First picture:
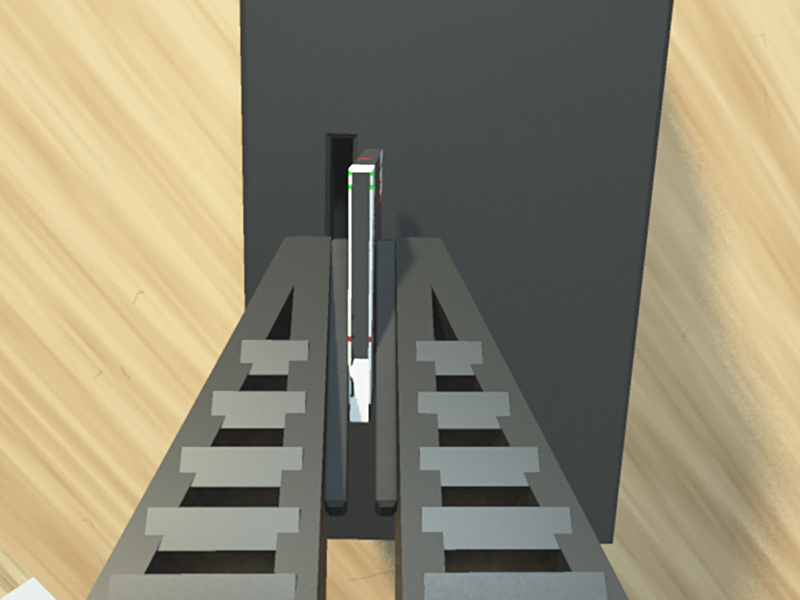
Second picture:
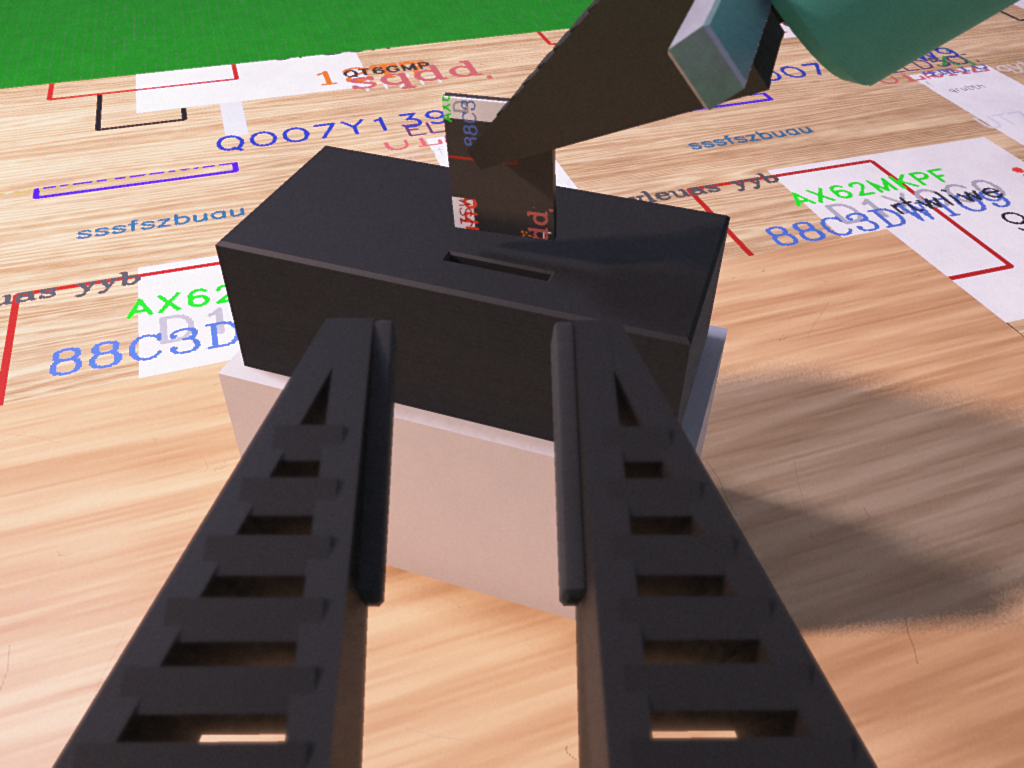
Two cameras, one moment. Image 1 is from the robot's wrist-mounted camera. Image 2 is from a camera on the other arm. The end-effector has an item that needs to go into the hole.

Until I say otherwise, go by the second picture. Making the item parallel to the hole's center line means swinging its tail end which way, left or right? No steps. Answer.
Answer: right
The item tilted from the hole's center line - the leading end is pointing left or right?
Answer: right
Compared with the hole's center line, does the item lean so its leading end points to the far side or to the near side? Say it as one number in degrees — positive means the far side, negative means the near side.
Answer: +1
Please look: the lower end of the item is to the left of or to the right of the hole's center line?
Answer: right
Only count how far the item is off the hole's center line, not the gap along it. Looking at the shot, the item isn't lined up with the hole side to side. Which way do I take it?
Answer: Left
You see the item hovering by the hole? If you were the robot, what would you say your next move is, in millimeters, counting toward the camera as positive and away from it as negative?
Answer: +4.1 mm
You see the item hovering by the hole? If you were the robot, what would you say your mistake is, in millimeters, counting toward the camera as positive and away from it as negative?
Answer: -4.1 mm
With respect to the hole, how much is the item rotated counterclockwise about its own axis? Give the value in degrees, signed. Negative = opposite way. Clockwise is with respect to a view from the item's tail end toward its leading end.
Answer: +1
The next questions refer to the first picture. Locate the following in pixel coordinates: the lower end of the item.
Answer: (373, 244)
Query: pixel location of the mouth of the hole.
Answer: (340, 231)
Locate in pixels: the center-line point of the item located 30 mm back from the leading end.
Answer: (361, 295)
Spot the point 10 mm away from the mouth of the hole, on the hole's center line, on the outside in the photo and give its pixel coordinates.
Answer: (336, 247)
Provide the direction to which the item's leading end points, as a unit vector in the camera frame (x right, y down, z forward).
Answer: [0.01, -0.23, 0.97]
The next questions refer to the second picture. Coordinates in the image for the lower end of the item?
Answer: (505, 232)
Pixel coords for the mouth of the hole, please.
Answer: (498, 265)
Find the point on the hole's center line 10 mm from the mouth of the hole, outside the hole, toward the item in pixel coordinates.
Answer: (498, 228)
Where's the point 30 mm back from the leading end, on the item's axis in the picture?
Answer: (497, 108)
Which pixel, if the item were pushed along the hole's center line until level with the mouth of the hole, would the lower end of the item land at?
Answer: (505, 256)
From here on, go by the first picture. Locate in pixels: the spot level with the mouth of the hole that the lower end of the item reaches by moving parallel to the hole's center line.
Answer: (373, 233)
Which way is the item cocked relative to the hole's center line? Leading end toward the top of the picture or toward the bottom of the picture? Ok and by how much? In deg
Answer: down, 3 deg
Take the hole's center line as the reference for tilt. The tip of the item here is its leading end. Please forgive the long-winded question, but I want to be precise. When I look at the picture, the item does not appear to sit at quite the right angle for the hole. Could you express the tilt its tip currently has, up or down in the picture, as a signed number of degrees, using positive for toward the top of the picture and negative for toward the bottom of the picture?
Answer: -3°
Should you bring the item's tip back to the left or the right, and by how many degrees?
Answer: The left, 2°
